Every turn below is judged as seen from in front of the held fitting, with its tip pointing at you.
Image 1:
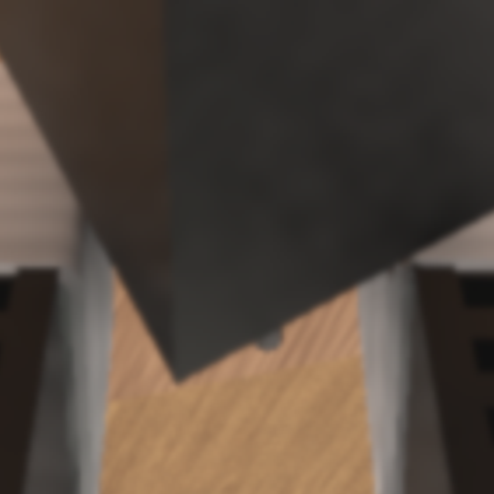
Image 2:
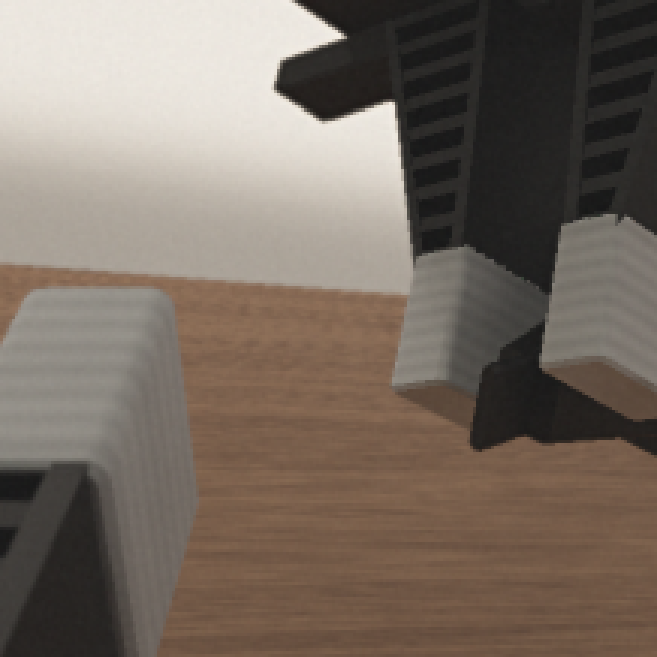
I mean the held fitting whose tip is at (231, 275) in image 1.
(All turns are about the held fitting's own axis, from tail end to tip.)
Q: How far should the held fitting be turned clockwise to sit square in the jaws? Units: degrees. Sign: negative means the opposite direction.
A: -29
